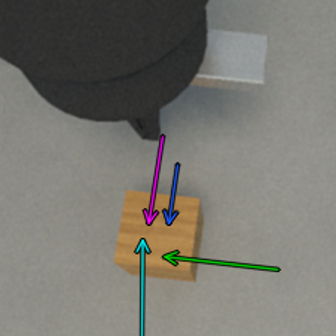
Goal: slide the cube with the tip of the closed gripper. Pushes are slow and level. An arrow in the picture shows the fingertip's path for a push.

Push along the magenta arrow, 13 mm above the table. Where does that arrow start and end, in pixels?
From (162, 136) to (148, 223)

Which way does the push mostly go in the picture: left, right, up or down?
down

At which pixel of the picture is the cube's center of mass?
(163, 239)

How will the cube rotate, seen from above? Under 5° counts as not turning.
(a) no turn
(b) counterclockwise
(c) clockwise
b
